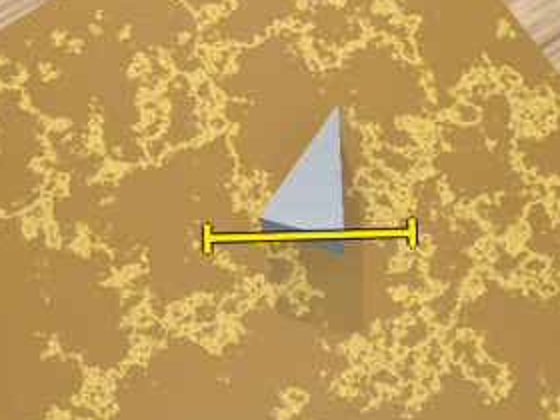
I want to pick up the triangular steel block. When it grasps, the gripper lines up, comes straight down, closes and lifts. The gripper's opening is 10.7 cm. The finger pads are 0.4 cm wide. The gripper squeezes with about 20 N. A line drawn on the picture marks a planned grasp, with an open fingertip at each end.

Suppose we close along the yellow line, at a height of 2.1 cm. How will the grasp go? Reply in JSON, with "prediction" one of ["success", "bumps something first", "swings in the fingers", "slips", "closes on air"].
{"prediction": "slips"}
